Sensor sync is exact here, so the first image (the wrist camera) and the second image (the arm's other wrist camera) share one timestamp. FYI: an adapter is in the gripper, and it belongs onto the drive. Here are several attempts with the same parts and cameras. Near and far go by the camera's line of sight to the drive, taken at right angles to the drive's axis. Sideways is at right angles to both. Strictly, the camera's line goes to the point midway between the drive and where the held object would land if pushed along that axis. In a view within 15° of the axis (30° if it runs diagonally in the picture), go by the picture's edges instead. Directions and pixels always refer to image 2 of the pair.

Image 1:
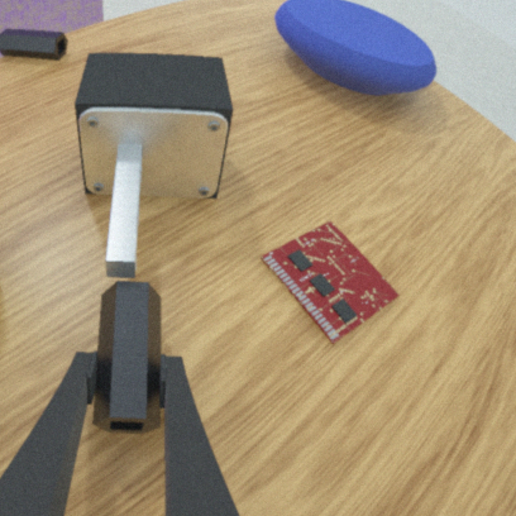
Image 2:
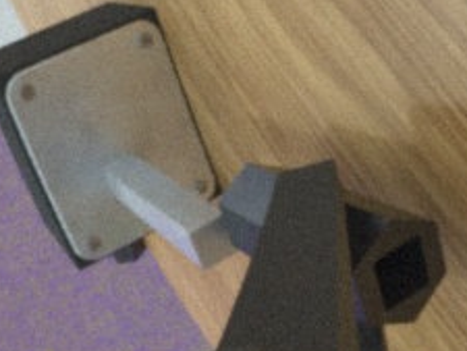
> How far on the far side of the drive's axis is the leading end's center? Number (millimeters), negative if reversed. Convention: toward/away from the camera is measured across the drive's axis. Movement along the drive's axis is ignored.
2.9
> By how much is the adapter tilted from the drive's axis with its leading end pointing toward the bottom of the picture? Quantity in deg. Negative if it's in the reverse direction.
1
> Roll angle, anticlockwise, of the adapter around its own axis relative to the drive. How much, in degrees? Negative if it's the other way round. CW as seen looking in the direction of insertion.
-3
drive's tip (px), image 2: (215, 242)
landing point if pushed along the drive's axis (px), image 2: (254, 202)
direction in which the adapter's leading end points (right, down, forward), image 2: [-0.57, -0.05, 0.82]

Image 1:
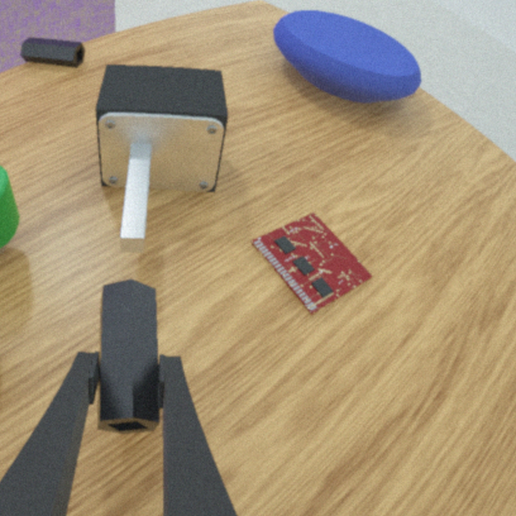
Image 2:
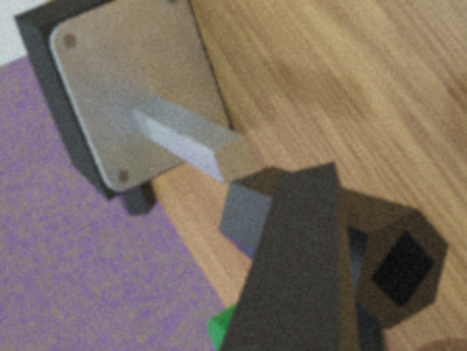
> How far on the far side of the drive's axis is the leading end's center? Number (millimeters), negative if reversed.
-6.3
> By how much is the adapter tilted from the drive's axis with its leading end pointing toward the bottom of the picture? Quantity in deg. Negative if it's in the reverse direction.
5
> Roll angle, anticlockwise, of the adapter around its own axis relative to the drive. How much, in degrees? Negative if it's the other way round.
21
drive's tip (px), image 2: (234, 160)
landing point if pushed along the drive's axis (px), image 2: (200, 175)
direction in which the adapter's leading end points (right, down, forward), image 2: [-0.58, 0.00, 0.82]
